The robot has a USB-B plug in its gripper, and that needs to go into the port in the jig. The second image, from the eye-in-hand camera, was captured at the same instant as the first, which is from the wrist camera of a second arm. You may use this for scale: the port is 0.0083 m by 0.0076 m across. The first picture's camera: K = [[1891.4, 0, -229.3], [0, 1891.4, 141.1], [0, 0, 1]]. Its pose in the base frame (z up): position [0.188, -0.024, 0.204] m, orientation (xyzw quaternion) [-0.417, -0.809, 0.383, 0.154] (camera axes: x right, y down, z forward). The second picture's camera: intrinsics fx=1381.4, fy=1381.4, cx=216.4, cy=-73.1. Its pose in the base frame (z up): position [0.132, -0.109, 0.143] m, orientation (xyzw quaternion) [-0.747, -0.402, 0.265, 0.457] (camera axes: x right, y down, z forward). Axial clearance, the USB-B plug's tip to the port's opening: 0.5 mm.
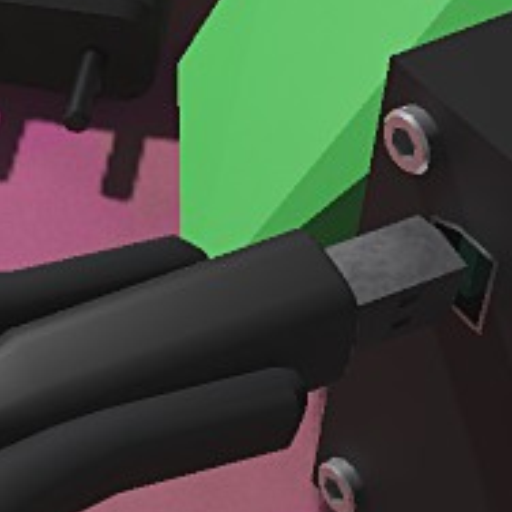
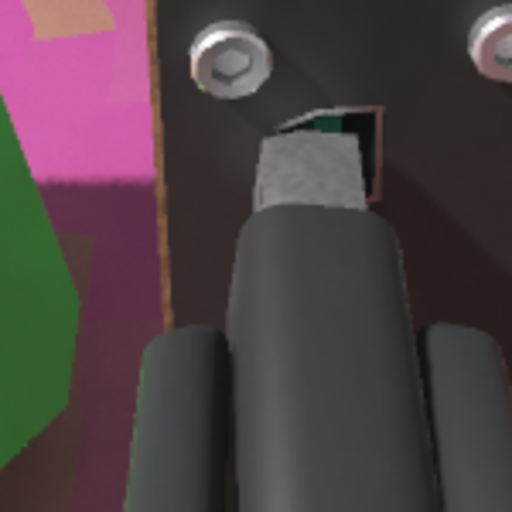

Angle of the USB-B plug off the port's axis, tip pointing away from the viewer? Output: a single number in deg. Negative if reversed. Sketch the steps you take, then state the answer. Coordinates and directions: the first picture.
Tip at (436, 262)
30 mm back along its center line: (142, 368)
If it were straight, that would be at (156, 376)
The difference has a component of 10.7 px away from the viewer
At about 4.55 px/mm, that's 10.7 / 4.55 = 2.4 mm
Its back end leans asin(2.4 / 30) = 5° that way, so its tip points toward the viewer
So: -5
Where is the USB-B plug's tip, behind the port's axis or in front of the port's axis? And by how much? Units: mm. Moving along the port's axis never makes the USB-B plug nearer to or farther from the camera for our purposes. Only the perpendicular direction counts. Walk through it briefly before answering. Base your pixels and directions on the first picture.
The first picture: tip at (436, 262), port at (457, 269)
The second picture: tip at (303, 169), port at (328, 157)
Let g be the gap along the axis, d the offset away from the first picture's camera, and s the offset downward in the first picture
s ≈ -1.3 mm
In the first picture it looks 1.4 mm out along the axis: 0.84 g + 0.54 d = 1.4
In the second picture it looks -2.1 mm across the axis (right is positive): -0.73 d + 0.68 s = -2.1
Solving: g = 0.6 mm, d = 1.7 mm
So: Behind, 1.7 mm
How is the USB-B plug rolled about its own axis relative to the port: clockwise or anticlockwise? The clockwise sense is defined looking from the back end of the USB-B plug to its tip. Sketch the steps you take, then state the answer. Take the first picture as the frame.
Across its tip, its midline runs from (414, 233) to (459, 291)
Matched to the port, that would run from (413, 236) to (460, 288)
So it's rolled about 8° clockwise
So: Clockwise
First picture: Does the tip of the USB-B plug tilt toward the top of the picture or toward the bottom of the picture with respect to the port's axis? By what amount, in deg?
Down, 2°
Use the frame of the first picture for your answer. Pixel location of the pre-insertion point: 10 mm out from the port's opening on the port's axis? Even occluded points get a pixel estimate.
(366, 306)
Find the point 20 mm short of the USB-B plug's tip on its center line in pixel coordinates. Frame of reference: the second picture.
(317, 358)
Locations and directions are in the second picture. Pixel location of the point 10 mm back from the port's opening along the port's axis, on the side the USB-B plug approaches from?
(347, 237)
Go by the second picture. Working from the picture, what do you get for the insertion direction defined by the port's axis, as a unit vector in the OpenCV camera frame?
[-0.07, -0.44, 0.90]
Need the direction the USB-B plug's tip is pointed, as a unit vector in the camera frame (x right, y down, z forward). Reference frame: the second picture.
[0.01, -0.48, 0.88]
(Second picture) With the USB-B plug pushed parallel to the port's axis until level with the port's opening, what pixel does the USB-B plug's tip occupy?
(302, 165)
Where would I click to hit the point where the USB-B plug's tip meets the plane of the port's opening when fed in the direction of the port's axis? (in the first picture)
(441, 260)
